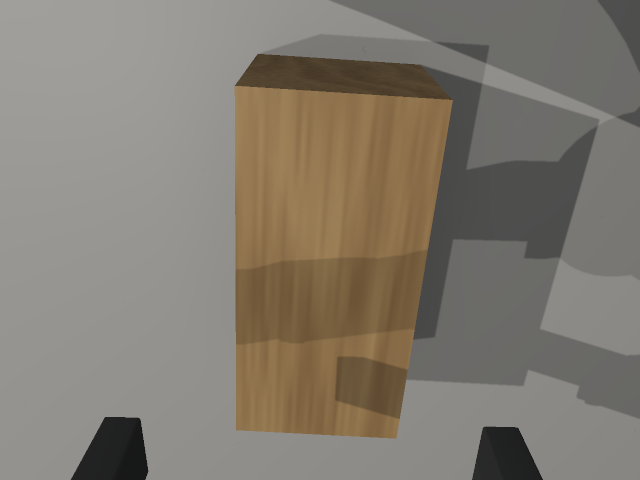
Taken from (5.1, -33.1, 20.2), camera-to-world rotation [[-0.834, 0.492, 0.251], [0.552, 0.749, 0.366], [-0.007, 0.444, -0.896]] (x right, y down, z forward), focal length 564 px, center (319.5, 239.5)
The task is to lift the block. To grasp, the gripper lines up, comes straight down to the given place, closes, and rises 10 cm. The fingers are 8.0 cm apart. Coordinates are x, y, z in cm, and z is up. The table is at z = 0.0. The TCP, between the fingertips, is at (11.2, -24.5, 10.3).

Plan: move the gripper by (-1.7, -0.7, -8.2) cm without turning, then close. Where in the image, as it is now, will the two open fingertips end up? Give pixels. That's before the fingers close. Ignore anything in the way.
(232, 237) and (455, 244)

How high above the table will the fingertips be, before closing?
2.0 cm

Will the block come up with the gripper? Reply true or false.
true

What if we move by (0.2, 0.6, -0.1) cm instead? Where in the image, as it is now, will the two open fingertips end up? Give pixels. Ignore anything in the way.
(155, 461) and (478, 469)

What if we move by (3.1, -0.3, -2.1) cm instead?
(77, 426) and (357, 434)

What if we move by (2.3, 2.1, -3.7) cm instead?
(166, 428) and (414, 434)

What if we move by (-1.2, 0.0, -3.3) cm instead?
(207, 342) and (485, 349)
